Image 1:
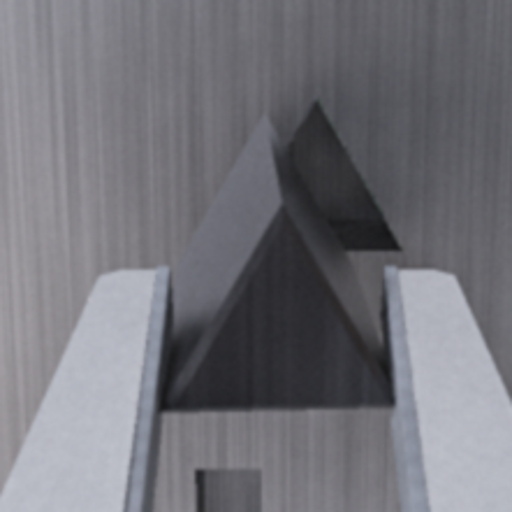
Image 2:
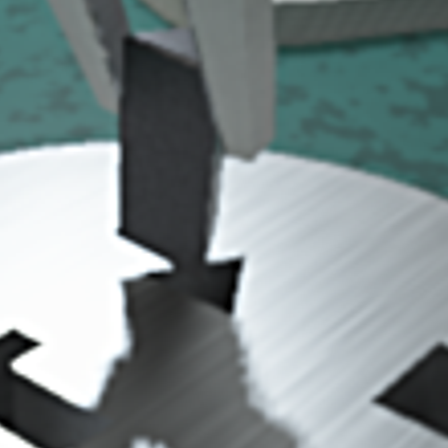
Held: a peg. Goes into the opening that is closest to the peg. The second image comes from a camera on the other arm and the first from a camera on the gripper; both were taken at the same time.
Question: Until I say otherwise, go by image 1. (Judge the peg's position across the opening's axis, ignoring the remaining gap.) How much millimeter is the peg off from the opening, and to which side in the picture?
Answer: 5.0 mm to the left
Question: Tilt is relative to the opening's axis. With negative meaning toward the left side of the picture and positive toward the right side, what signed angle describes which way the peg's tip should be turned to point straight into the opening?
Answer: +3°
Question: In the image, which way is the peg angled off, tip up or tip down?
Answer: Tip up
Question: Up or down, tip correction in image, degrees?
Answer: Down 3°
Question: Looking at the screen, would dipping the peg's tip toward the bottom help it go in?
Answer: Yes
